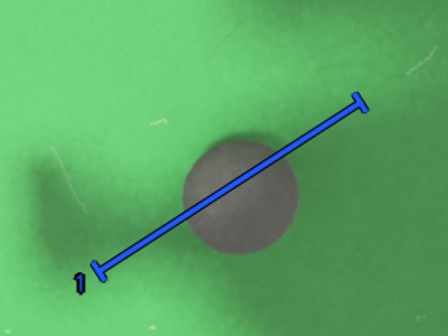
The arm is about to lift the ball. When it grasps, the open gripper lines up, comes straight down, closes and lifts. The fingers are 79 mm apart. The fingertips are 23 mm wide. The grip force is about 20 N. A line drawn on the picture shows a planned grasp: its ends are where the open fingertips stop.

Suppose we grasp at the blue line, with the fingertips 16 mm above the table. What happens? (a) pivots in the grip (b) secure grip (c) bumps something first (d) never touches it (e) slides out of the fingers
b
